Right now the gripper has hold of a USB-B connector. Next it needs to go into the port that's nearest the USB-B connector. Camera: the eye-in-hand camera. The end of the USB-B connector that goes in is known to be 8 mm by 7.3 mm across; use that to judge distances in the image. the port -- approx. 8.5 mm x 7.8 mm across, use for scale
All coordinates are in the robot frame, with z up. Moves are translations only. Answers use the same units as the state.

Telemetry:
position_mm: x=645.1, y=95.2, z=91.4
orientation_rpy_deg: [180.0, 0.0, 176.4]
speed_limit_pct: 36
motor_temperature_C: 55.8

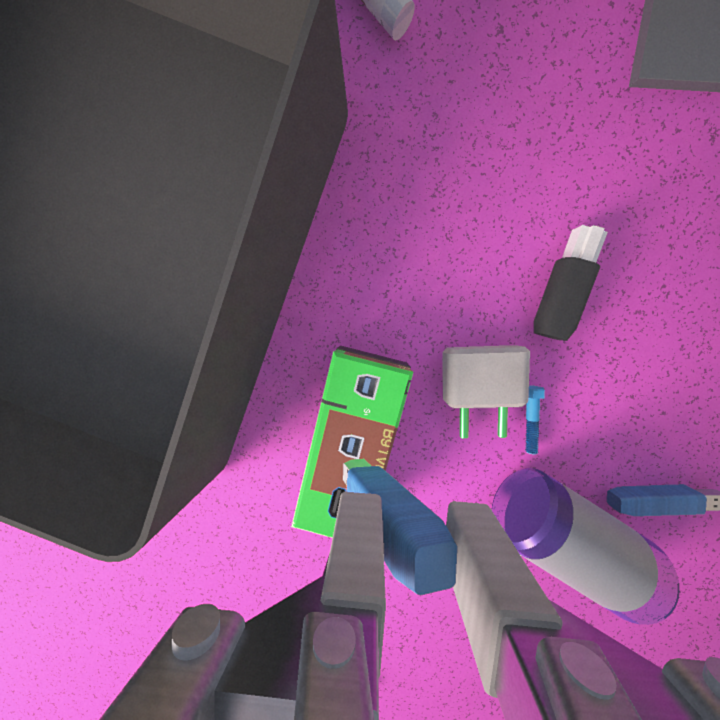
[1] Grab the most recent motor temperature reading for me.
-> 55.8 C
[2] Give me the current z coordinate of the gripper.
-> 91.4 mm
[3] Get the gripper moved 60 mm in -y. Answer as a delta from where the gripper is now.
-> x=0.0, y=-60.0, z=0.0
